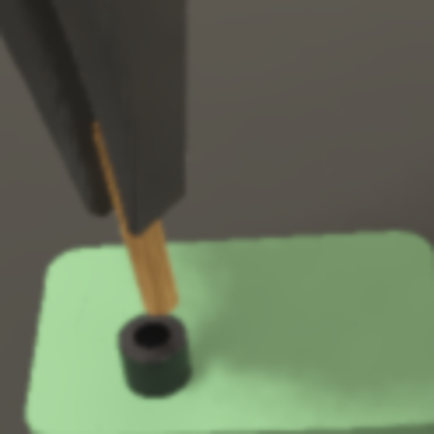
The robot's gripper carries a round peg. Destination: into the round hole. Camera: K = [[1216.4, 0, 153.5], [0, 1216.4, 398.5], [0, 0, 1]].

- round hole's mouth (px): (151, 335)
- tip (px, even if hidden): (161, 304)
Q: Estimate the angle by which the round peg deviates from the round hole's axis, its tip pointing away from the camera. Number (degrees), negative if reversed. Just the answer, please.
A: 3
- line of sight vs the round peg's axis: 44°
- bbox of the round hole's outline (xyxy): [132, 321, 170, 349]
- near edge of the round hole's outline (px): (153, 348)
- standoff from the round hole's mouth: 6 mm
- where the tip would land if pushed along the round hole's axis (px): (164, 324)
